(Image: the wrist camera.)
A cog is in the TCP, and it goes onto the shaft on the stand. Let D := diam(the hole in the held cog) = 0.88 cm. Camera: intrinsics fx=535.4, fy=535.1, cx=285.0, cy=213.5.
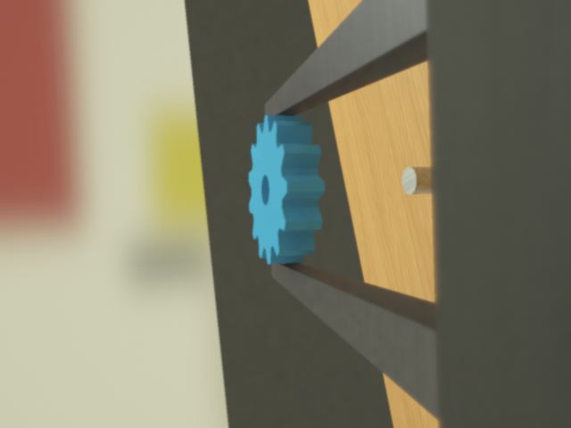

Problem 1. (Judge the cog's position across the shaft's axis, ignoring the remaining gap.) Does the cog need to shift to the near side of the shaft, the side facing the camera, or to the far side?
near
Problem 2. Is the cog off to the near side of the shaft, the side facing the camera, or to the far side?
far
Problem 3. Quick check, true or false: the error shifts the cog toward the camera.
False
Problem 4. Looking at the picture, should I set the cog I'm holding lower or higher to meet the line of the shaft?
higher
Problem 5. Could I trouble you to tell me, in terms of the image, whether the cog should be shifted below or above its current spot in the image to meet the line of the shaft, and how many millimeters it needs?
Above, 2 mm
